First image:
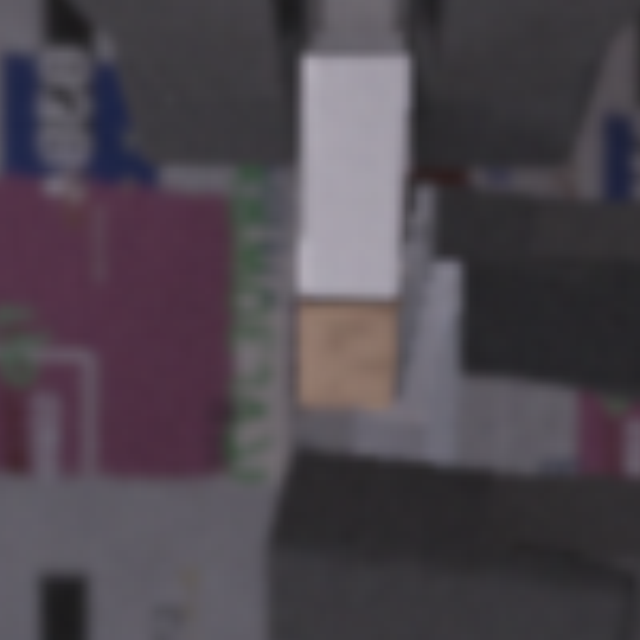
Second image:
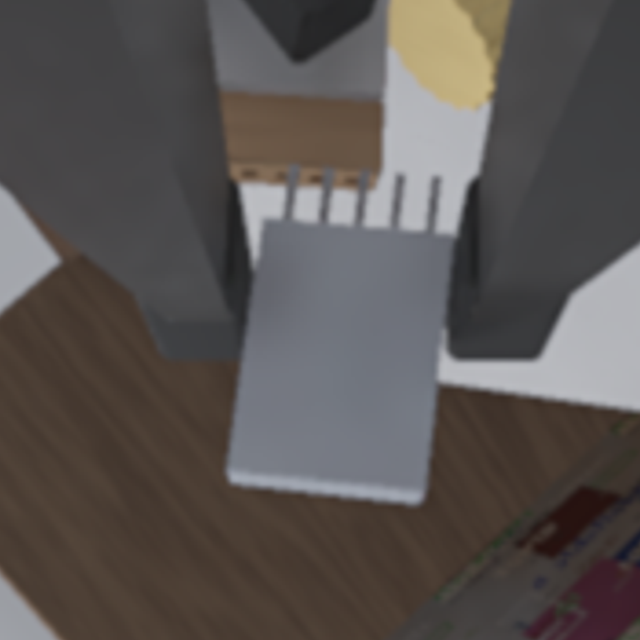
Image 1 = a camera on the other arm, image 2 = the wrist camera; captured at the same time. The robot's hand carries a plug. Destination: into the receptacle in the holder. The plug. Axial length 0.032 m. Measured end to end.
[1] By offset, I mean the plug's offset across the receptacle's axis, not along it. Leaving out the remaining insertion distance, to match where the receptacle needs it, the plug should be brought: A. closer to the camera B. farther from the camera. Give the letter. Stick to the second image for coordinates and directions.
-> B
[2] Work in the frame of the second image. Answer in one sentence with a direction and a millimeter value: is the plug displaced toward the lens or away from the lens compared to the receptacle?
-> It is displaced 3 mm toward the lens.
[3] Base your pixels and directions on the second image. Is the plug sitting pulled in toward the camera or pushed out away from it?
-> Pulled in toward the camera, 3 mm.
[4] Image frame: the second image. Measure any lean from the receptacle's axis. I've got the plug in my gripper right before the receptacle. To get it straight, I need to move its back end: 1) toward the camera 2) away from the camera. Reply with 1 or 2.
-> 2
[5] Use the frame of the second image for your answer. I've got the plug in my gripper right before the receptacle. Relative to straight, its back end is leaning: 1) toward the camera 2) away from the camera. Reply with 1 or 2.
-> 1
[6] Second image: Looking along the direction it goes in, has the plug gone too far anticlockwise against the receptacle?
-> Yes
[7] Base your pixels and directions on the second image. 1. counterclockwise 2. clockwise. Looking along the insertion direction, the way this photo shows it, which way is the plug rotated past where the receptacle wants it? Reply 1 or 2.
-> 1
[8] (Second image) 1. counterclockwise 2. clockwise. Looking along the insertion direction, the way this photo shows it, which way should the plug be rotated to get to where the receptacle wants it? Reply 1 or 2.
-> 2
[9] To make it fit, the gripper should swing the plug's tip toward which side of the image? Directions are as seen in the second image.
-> Left
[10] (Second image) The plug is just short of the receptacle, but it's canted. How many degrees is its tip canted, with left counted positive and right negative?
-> -4.3°
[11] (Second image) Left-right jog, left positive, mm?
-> 8 mm
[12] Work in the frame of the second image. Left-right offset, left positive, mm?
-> -8 mm
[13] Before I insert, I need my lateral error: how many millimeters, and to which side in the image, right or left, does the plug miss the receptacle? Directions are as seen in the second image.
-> 8 mm, right
